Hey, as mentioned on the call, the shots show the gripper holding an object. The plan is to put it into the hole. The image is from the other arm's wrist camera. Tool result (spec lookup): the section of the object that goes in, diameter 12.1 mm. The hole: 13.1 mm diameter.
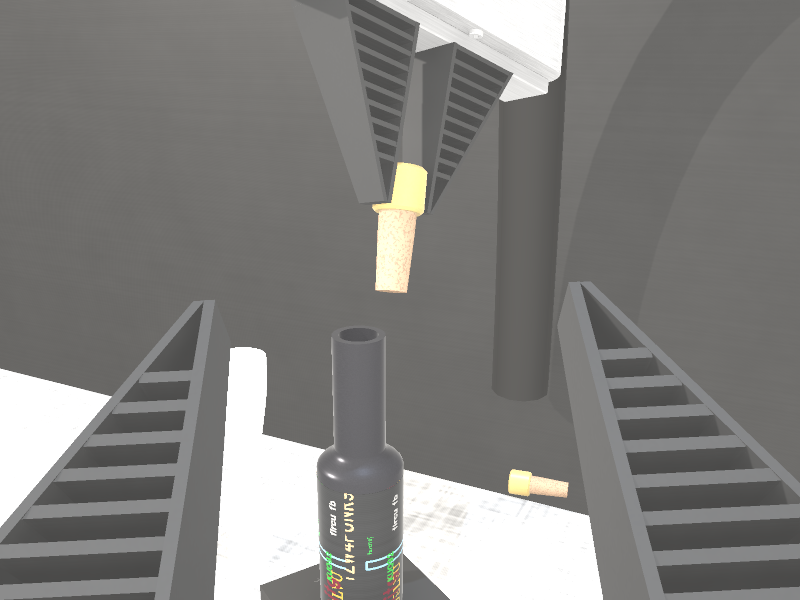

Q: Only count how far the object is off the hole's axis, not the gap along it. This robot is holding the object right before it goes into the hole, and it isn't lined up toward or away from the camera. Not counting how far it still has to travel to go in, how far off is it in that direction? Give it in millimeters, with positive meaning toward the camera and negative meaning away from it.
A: -1.9 mm

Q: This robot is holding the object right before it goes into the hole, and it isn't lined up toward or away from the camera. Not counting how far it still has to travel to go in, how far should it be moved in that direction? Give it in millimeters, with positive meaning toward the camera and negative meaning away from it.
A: +1.9 mm

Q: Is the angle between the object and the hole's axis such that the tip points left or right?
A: left

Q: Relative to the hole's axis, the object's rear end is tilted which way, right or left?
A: right

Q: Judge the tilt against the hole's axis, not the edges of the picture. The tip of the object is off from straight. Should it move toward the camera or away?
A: away

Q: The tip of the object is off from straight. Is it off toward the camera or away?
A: toward
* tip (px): x=391, y=291
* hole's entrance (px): x=358, y=334
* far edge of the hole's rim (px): x=358, y=327
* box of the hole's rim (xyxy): [338, 327, 378, 341]
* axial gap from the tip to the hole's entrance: 14.1 mm
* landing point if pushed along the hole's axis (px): x=391, y=332
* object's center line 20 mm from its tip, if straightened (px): x=391, y=231
